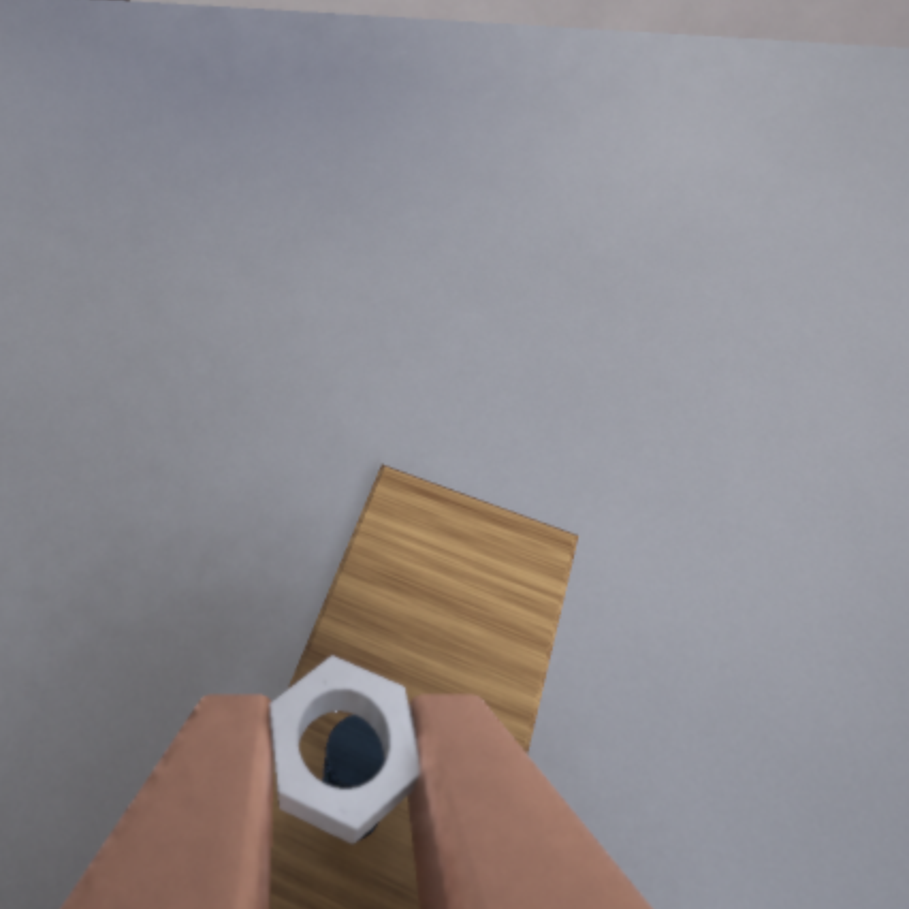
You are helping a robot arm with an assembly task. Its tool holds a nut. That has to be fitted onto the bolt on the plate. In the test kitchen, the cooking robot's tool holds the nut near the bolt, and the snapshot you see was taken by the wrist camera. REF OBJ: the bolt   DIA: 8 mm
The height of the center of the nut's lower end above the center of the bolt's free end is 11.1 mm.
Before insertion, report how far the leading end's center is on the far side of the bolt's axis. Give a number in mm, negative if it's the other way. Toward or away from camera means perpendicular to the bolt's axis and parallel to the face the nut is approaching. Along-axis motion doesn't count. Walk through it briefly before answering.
Leading end at (340, 757), bolt at (361, 750)
Gap along the axis ≈ 11.1 mm
Pushed straight on, it lands at (336, 788)
Its miss has a component of 42.6 px to the near side
Scale that way ≈ 10.1 px/mm
Offset = 42.6 / 10.1 = 4.2 mm
So: -4.2
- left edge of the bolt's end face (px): (326, 742)
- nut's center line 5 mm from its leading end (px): (343, 742)
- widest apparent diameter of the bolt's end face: 77 px
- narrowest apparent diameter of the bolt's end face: 69 px
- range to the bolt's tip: 11.2 cm
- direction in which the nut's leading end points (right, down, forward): [-0.01, 0.66, 0.75]
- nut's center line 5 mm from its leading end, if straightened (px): (342, 741)
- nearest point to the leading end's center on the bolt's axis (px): (367, 717)
